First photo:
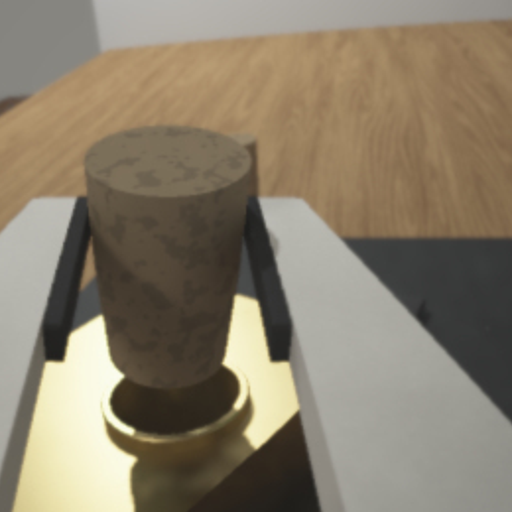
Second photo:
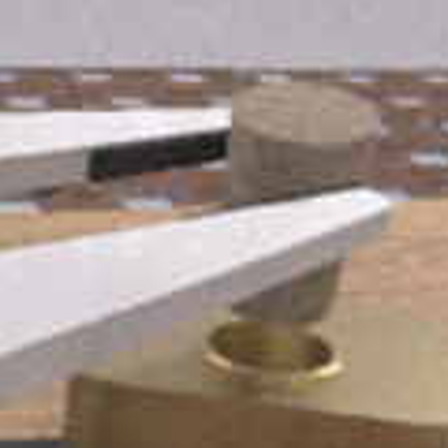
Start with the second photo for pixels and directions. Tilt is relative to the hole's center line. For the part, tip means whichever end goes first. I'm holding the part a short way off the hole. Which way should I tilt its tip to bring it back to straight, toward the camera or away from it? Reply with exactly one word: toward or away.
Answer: toward

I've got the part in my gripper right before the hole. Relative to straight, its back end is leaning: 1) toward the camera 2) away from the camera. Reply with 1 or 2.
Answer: 1

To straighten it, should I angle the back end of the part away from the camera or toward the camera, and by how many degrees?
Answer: Away from the camera, 10.7 degrees
